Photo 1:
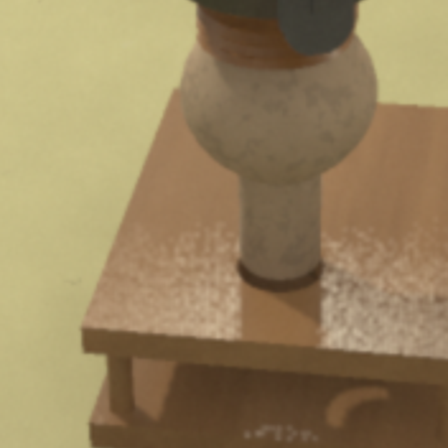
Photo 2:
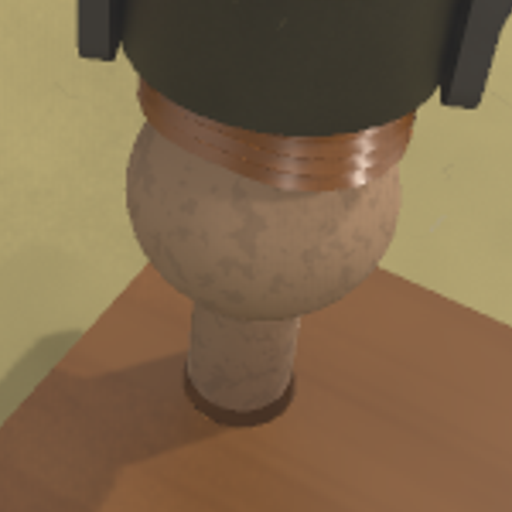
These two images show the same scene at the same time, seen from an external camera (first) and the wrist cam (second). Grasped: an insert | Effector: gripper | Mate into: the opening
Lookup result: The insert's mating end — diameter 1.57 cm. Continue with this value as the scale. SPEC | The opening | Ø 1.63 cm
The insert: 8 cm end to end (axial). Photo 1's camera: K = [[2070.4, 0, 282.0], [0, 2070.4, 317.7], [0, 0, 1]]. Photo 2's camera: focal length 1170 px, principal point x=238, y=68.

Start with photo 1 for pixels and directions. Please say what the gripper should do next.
It's lined up and straight, so push it straight in.
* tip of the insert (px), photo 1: x=280, y=257
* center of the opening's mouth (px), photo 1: x=280, y=266
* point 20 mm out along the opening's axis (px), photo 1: x=279, y=179
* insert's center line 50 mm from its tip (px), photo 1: x=278, y=27
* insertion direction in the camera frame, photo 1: [0.01, 0.81, 0.59]
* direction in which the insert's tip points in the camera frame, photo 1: [0.01, 0.81, 0.59]
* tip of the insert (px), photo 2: x=239, y=369
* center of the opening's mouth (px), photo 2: x=239, y=380
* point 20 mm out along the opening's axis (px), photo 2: x=251, y=289
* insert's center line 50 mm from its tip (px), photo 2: x=273, y=110
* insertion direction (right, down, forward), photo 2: [-0.09, 0.80, 0.59]
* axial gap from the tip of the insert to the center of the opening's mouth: 2.3 mm
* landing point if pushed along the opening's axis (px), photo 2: x=237, y=379
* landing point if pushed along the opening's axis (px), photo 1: x=280, y=267
